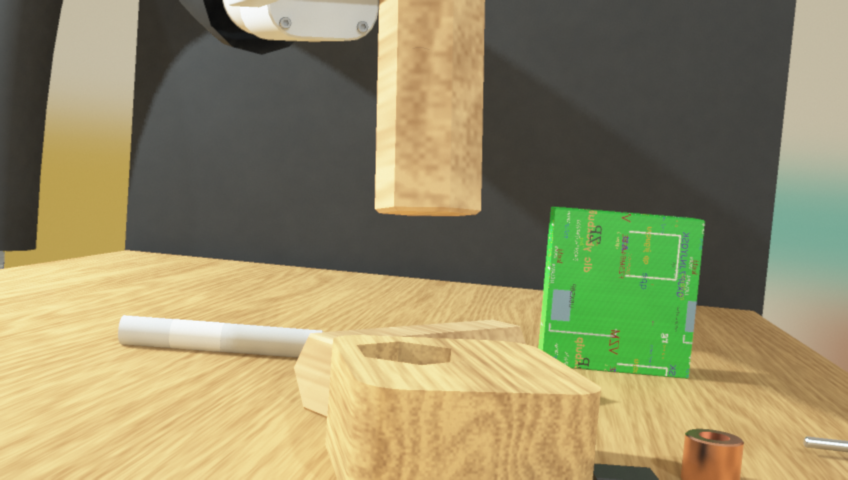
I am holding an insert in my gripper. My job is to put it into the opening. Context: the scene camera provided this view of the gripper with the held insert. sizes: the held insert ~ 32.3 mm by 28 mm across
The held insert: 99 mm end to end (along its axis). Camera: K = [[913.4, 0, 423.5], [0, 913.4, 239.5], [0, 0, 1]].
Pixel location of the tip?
(427, 213)
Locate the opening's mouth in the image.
(409, 352)
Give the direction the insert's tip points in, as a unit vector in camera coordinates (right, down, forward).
[-0.02, 1.00, -0.02]
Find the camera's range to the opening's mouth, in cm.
28.2 cm
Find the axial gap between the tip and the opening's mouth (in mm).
42.9 mm
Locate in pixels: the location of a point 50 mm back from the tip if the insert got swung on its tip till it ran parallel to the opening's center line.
(440, 47)
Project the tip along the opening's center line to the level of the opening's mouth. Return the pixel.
(416, 353)
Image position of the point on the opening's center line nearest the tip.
(421, 213)
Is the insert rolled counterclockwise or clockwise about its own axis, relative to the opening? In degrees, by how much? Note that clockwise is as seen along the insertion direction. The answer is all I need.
counterclockwise, 10 deg
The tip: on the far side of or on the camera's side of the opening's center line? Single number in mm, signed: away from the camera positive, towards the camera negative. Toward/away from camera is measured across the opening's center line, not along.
-0.2
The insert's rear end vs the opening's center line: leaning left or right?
left
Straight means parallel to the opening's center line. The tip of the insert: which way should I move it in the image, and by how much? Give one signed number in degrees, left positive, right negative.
3°
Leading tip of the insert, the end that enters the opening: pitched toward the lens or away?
Toward the lens
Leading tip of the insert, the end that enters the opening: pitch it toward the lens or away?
Away
